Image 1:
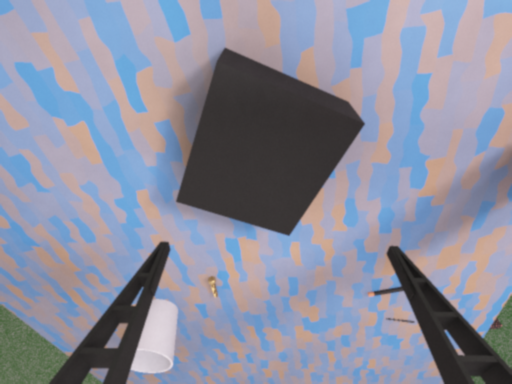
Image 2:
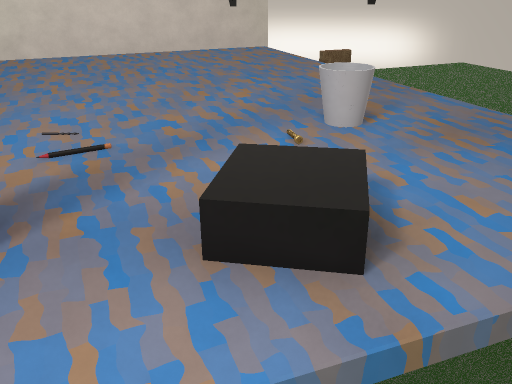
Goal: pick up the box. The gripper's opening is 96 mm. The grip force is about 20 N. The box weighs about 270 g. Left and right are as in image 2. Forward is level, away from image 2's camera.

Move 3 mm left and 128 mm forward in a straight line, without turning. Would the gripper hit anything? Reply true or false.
false
